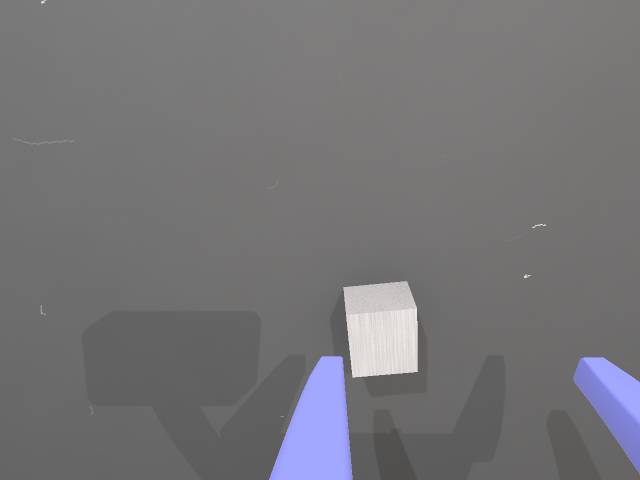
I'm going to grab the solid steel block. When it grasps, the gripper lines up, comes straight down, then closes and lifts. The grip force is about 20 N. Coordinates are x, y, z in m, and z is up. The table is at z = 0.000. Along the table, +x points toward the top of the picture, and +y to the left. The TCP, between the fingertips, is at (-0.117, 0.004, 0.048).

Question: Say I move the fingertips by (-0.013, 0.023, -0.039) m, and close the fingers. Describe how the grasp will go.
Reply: It's held firmly, and lifts cleanly.

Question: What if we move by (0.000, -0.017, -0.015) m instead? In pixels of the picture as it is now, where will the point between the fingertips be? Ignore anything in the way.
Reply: (490, 340)

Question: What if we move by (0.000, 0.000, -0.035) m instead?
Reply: (433, 308)

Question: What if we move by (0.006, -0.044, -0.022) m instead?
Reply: (556, 317)
